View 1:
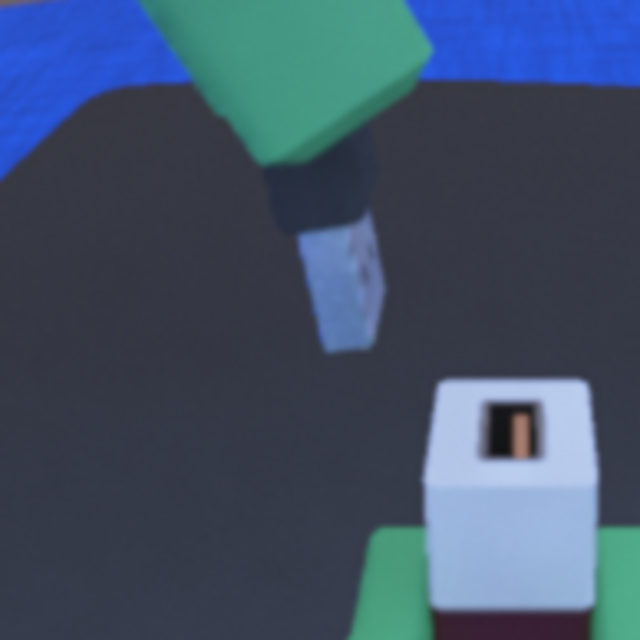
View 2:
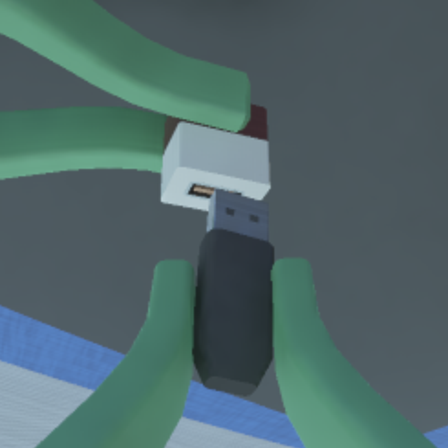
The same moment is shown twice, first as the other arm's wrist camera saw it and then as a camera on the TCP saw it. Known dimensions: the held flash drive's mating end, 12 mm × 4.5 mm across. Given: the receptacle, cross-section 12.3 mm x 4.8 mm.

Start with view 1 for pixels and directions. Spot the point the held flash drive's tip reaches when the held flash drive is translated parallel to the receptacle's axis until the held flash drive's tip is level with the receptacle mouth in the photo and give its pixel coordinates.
[362, 427]

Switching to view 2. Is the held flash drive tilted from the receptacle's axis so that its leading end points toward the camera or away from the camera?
away

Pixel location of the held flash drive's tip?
[239, 201]

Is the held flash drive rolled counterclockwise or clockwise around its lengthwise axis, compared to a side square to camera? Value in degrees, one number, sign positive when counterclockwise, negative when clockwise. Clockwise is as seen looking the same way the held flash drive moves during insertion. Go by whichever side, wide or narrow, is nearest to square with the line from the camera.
-19

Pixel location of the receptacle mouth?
[214, 193]

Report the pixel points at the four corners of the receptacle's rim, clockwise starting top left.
[193, 183], [242, 193], [235, 203], [186, 194]

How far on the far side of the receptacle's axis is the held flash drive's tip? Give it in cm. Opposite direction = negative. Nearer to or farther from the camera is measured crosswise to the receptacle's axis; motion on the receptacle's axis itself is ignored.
-1.34

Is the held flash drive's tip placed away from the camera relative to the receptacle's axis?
no

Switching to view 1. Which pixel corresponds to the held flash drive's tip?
[355, 320]

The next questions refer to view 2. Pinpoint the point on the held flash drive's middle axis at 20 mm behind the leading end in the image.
[235, 278]

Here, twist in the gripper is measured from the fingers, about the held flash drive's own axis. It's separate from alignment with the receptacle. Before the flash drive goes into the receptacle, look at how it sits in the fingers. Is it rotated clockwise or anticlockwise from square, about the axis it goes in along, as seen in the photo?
It's rotated clockwise from square.

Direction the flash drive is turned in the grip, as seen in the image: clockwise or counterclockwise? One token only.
clockwise

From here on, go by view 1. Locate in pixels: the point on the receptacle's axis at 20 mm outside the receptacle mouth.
[511, 229]

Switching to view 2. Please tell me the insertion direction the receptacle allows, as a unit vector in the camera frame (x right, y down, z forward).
[-0.01, -0.89, 0.45]

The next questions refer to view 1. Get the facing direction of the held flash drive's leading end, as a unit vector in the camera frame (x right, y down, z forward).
[0.13, 0.78, 0.61]

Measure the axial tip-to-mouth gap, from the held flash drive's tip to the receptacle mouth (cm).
1.11

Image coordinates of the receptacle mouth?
[512, 429]

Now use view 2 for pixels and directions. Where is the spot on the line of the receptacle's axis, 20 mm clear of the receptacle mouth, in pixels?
[214, 268]

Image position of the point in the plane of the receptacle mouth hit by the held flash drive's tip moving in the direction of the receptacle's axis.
[238, 159]

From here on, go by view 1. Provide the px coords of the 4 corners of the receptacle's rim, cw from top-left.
[488, 402], [536, 402], [537, 458], [485, 458]

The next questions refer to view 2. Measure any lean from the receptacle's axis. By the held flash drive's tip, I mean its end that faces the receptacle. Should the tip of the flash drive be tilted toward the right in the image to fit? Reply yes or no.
no

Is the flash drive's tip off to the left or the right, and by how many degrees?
The right, 3°

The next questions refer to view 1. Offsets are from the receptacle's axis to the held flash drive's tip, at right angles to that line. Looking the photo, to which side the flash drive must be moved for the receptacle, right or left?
Right

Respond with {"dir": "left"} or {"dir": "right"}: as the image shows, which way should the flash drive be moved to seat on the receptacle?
{"dir": "right"}

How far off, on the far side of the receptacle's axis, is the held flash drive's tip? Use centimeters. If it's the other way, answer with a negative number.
+0.16

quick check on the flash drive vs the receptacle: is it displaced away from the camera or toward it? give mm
away from the camera, 1.6 mm
